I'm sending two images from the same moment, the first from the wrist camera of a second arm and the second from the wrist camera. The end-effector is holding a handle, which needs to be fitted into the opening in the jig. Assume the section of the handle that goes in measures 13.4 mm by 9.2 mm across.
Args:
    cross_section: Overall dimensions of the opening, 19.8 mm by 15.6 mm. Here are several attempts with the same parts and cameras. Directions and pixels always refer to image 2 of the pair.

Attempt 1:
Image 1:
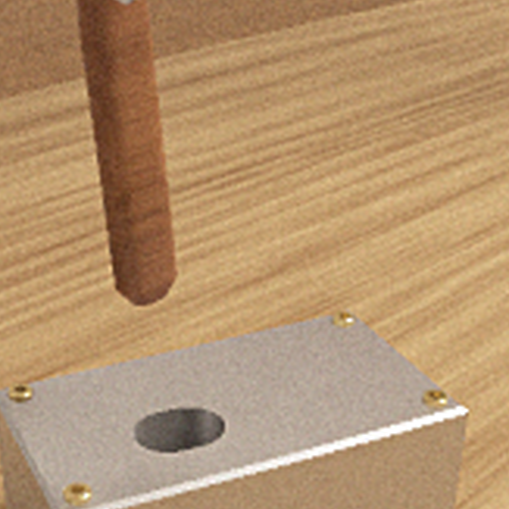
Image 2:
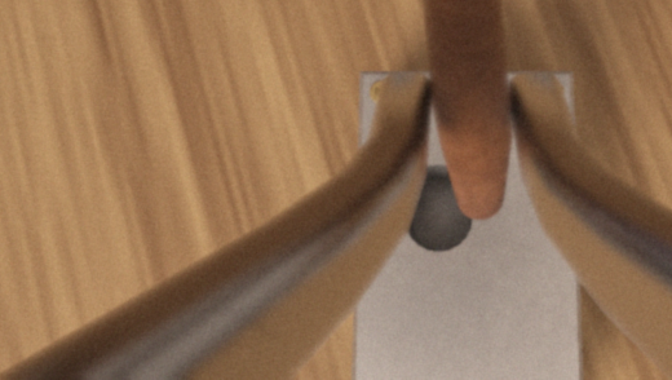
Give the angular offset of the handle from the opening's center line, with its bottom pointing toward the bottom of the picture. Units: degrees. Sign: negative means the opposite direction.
5
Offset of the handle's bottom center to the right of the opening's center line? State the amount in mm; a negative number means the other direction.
8.4
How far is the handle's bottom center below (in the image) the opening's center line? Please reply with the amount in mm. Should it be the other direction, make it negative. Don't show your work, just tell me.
-2.7
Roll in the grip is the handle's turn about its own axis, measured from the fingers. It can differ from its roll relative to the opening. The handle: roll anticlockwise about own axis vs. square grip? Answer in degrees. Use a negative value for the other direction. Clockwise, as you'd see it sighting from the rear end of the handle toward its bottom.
11
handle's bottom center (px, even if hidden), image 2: (478, 188)

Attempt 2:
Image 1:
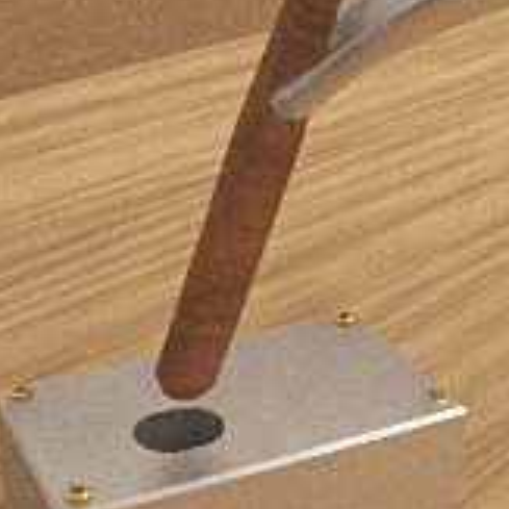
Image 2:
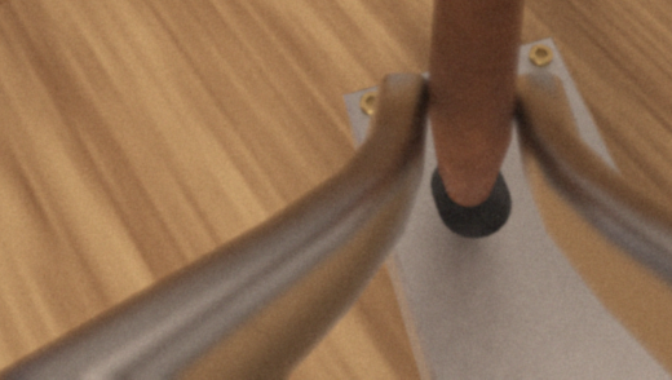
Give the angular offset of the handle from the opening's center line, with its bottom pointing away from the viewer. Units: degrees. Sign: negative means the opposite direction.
18
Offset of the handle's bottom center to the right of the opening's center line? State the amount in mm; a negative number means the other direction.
-1.5
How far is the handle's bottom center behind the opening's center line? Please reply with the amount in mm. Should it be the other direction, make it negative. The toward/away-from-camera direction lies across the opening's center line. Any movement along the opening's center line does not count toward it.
-0.4
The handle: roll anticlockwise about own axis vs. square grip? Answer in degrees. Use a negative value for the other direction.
22
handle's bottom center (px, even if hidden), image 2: (464, 174)

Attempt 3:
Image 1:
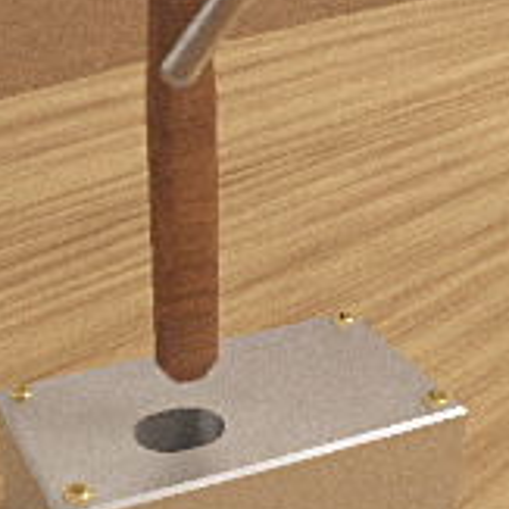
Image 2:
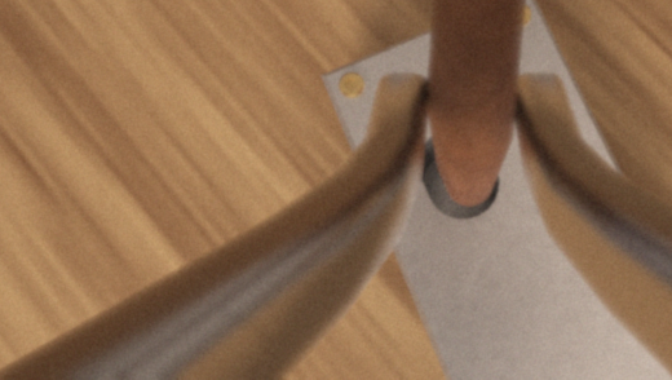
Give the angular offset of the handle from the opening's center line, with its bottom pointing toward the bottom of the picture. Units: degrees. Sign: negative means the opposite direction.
0
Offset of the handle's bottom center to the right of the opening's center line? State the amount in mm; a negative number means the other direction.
1.0
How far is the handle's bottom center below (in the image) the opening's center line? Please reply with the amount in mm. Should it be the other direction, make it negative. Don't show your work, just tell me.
2.0
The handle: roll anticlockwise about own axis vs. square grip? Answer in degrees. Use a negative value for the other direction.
24
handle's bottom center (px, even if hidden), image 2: (464, 174)

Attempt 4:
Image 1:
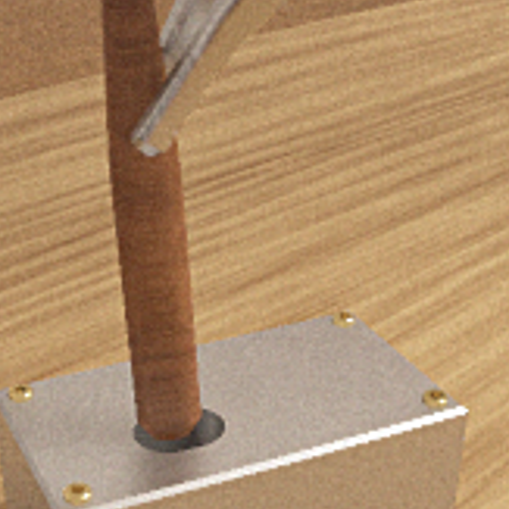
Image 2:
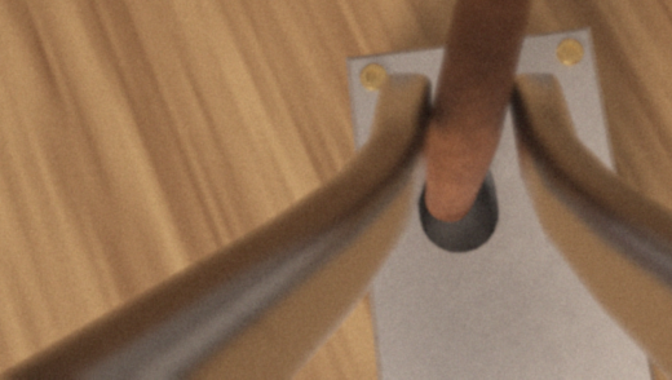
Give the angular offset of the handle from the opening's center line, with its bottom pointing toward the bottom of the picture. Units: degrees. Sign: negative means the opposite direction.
3
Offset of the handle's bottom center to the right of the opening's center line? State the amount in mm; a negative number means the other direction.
-1.4
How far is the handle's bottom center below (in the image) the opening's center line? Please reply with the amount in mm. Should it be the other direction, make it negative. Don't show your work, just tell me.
-2.2
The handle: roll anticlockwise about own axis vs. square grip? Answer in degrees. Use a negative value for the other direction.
-11
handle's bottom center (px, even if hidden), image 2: (450, 189)

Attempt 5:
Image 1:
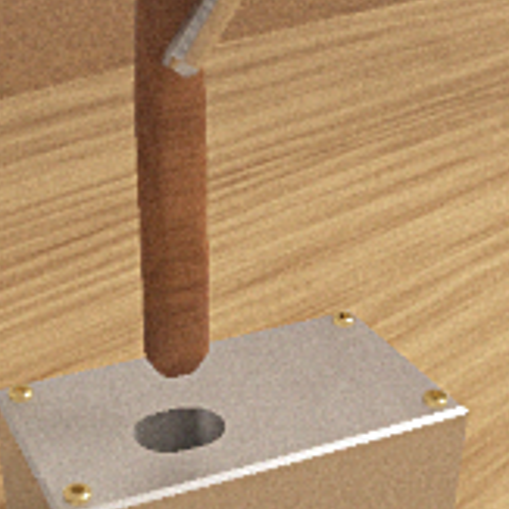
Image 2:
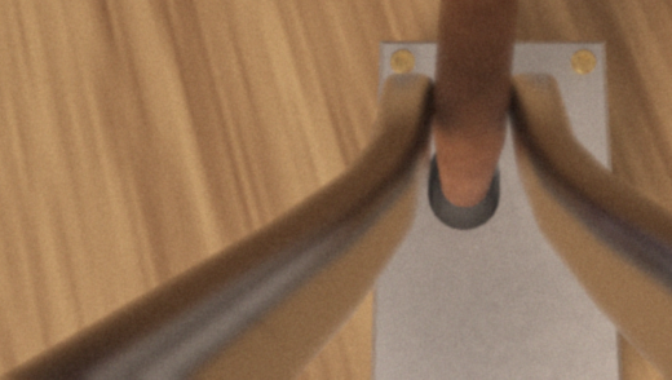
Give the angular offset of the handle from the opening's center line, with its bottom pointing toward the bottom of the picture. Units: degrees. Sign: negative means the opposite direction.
0
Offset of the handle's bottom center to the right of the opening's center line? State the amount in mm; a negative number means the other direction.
0.0
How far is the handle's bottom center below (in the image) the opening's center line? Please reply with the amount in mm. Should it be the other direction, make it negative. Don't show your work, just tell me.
0.0
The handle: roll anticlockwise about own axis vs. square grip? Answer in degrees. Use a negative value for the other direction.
0
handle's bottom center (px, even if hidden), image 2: (464, 174)
